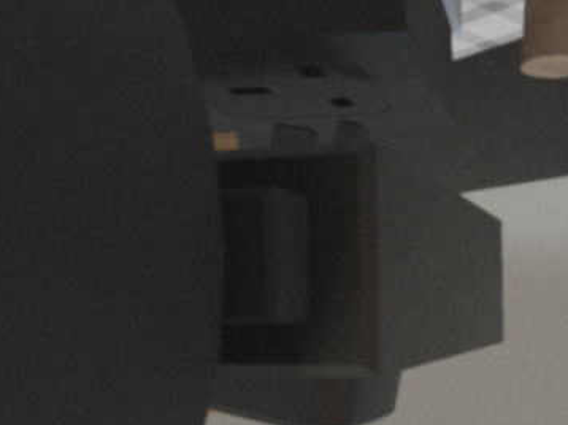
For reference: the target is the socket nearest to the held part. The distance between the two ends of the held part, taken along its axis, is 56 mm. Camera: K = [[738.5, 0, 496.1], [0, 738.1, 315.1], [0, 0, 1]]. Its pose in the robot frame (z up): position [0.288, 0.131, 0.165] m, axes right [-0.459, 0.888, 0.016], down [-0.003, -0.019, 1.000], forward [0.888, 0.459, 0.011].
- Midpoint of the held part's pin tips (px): x=330, y=132
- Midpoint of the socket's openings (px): x=283, y=89
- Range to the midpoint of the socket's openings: 17.3 cm
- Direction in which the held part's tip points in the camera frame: [0.19, -0.98, -0.02]
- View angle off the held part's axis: 80°

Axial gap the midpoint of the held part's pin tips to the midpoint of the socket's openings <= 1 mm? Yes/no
No
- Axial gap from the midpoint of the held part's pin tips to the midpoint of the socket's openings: 11.9 mm
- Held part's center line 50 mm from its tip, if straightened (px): x=335, y=380
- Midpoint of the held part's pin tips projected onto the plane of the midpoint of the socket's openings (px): x=329, y=73

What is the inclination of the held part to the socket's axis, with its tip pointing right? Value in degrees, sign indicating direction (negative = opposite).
11

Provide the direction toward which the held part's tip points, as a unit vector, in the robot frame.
[-0.11, 0.18, -0.98]

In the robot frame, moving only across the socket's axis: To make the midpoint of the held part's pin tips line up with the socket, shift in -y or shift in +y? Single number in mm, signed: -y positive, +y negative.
6.2

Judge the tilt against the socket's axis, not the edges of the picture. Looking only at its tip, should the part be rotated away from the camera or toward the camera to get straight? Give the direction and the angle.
Away from the camera, 4°

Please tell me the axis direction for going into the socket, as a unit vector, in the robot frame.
[0.00, 0.00, -1.00]

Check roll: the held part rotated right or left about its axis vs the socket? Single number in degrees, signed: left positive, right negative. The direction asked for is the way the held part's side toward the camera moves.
7

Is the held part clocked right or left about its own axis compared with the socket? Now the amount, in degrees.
Left, 7°

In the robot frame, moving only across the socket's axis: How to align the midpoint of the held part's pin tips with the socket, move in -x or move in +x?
+x

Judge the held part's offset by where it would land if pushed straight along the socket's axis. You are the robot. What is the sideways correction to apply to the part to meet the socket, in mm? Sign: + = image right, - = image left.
-9.4 mm

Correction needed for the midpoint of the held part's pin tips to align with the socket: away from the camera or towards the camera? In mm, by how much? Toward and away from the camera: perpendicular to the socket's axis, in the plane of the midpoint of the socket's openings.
Away, 13.1 mm

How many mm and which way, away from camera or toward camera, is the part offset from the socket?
13.1 mm toward the camera.
